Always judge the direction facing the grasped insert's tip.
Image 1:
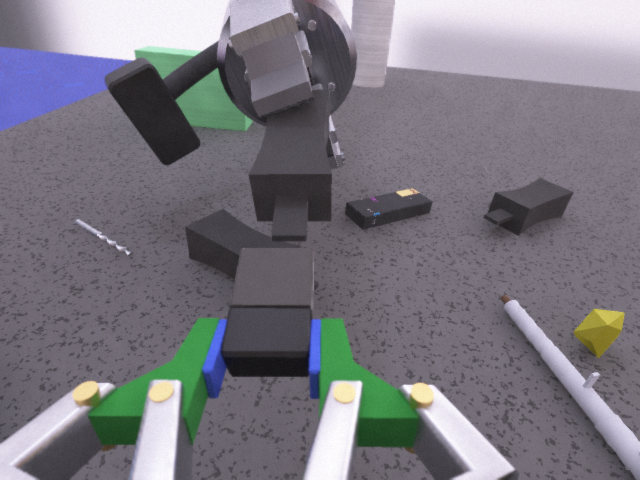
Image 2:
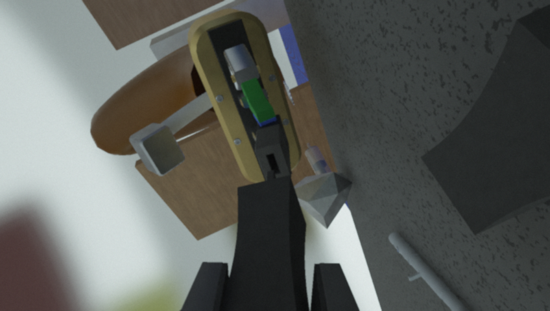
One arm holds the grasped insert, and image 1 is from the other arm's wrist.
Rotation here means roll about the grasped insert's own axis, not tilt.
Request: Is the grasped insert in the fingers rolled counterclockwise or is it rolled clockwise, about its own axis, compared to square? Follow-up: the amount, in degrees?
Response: Clockwise, 17°

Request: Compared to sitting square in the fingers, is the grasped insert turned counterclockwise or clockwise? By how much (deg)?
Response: Clockwise, 17°
